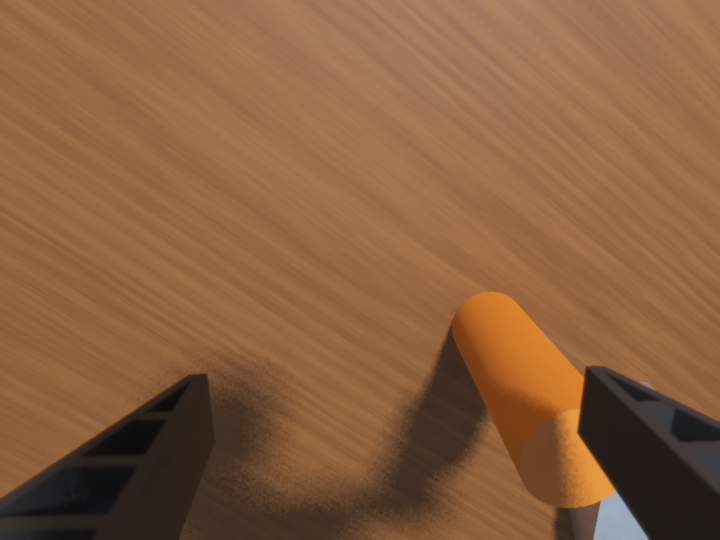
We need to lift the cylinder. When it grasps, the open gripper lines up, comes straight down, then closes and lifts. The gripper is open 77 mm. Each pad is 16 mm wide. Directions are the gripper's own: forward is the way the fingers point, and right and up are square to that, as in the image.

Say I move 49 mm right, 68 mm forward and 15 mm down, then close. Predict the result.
It's held firmly, and lifts cleanly.
